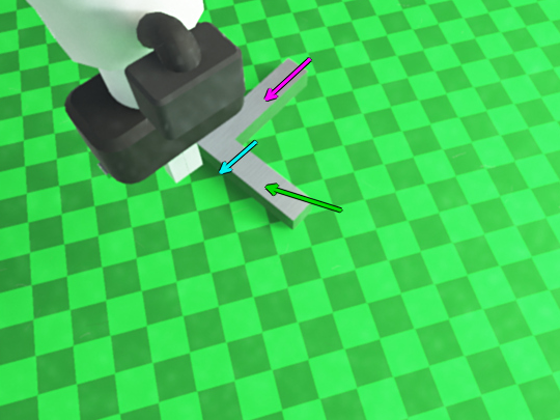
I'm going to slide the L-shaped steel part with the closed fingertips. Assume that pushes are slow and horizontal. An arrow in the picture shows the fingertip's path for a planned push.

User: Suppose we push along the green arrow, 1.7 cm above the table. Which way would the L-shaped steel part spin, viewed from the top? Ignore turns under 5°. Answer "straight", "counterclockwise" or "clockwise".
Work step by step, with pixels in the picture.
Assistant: The push goes from (340, 210) to (267, 187).
In the picture, it goes mostly left.
The center of mass is at (257, 140).
The push's line passes below the center of mass.
Pushing left, below the center of mass, turns it clockwise.
Answer: clockwise
